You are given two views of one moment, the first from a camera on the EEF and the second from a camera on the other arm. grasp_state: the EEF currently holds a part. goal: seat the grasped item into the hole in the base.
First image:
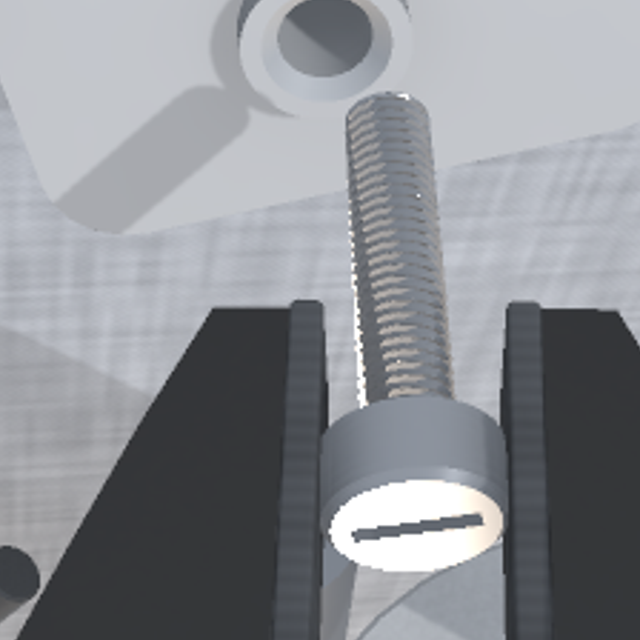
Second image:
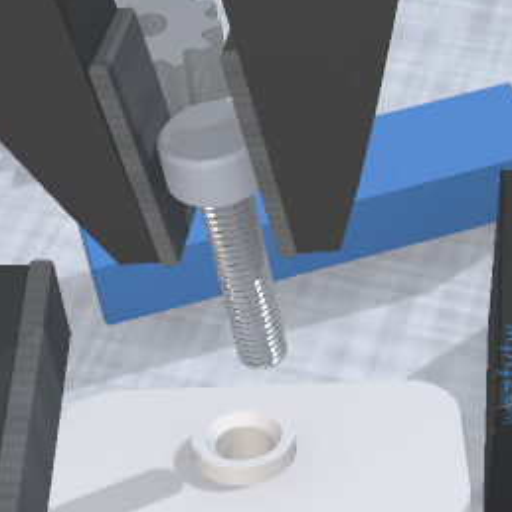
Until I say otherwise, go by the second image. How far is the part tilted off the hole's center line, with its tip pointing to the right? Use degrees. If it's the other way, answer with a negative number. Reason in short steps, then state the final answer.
Tip at (263, 353)
30 mm back along its center line: (214, 150)
If it were straight, that would be at (243, 120)
The difference has a component of 31.5 px to the left
At about 9.55 px/mm, that's 31.5 / 9.55 = 3.3 mm
Its back end leans asin(3.3 / 30) = 6° that way, so its tip points to the right
So: 6
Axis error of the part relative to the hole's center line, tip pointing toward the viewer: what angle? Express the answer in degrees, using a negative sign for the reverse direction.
-10
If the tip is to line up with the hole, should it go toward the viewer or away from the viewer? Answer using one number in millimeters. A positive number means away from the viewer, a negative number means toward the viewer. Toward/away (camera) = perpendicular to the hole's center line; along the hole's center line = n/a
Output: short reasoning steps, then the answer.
The second image: tip at (263, 353), hole at (243, 435)
The first image: tip at (386, 120), hole at (326, 46)
Let g be the gap along the axis, d the offset away from the second image's camera, and s the offset to the right in the second image
s ≈ 3.4 mm
In the second image it looks 9.4 mm out along the axis: 0.79 g + 0.61 d - 0.01 s = 9.4
In the first image it looks 5.5 mm out along the axis: 0.55 g - 0.82 d - 0.13 s = 5.5
Solving: g = 11.6 mm, d = 0.5 mm
So: -0.5
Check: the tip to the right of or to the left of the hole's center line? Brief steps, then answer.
Tip at (263, 353), hole at (243, 435)
Gap along the axis ≈ 11.6 mm
Pushed straight in, it lands at (270, 430)
Its miss has a component of 27.3 px to the right
Scale that way ≈ 8.13 px/mm
Offset = 27.3 / 8.13 = 3.4 mm
So: Right
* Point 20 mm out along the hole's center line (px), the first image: (354, 215)
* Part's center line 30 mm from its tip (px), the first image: (414, 490)
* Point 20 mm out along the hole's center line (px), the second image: (229, 297)
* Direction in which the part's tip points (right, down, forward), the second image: [0.15, 0.70, 0.69]
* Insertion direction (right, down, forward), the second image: [0.06, 0.83, 0.56]
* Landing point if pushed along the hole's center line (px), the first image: (368, 27)
